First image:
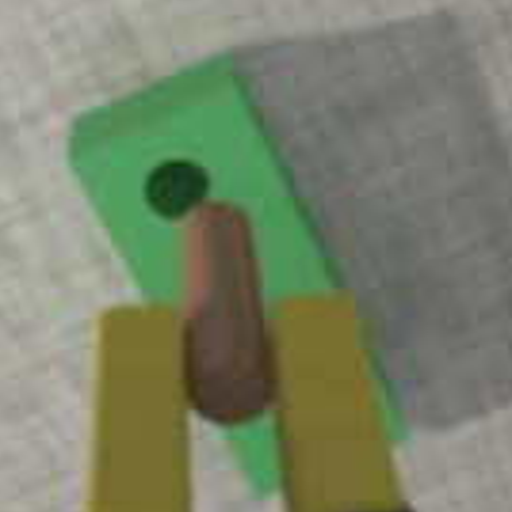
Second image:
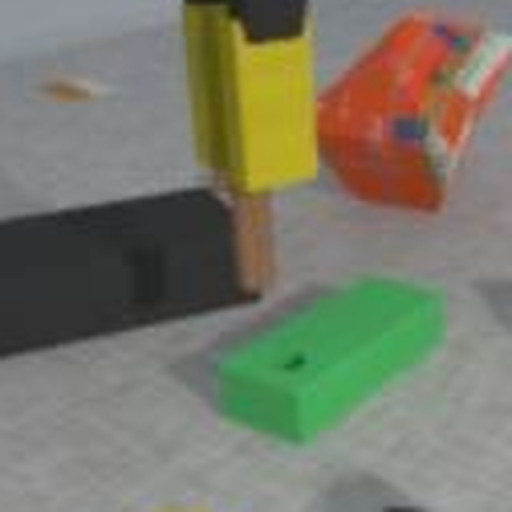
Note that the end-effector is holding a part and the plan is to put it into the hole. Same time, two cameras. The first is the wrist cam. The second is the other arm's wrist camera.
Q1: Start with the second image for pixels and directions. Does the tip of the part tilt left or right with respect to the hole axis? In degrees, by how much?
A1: 0°

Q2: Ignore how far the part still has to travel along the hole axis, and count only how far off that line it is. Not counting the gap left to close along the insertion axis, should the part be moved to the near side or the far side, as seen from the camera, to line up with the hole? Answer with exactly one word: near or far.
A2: near

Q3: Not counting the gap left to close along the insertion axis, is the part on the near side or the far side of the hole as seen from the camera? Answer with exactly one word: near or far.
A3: far
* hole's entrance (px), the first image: (178, 190)
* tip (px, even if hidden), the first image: (215, 229)
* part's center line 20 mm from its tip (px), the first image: (224, 317)
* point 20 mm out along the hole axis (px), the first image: (181, 263)
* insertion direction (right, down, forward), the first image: [0.02, -0.41, 0.91]
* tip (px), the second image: (257, 284)
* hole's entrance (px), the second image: (286, 361)
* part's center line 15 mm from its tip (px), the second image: (252, 223)
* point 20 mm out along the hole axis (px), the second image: (281, 285)
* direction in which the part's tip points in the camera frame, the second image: [0.01, 0.87, 0.50]
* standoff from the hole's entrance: 20 mm
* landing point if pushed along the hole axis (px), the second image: (263, 359)
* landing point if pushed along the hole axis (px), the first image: (208, 160)
